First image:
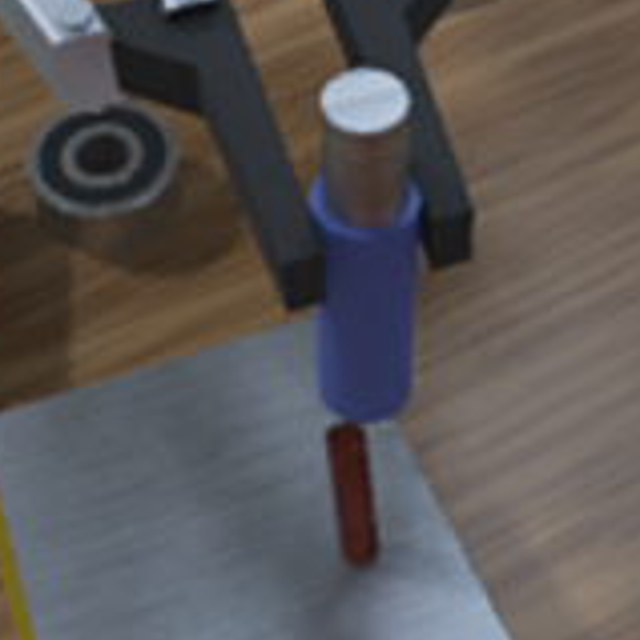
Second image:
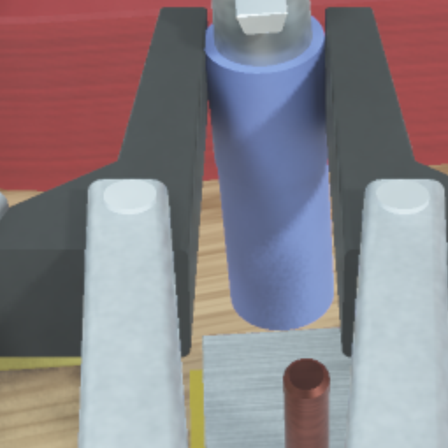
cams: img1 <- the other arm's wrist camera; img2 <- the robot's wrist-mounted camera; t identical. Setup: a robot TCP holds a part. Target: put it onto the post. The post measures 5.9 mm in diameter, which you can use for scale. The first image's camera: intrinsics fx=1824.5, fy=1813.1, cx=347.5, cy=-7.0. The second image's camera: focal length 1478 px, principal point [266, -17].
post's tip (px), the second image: [306, 374]
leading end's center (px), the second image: [282, 294]
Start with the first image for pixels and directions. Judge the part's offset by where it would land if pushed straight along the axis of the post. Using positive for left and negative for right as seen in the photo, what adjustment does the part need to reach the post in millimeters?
+3.4 mm
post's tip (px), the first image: [345, 433]
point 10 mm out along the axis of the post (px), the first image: [338, 381]
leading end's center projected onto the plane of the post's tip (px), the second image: [284, 350]
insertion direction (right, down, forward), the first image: [0.09, 0.83, 0.55]
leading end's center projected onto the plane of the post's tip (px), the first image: [371, 446]
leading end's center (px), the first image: [364, 385]
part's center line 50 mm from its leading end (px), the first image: [364, 127]
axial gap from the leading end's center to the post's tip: 11.8 mm
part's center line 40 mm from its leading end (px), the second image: [262, 21]
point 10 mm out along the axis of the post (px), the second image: [305, 328]
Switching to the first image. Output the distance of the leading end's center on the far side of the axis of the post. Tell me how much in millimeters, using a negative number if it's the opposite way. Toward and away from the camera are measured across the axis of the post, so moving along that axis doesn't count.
-3.0
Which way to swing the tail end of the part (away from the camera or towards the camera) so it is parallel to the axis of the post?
away
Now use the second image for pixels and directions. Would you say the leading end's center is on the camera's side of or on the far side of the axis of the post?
far side
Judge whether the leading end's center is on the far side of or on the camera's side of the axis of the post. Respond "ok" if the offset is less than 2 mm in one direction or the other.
far side
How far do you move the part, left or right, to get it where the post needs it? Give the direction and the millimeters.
2.7 mm right
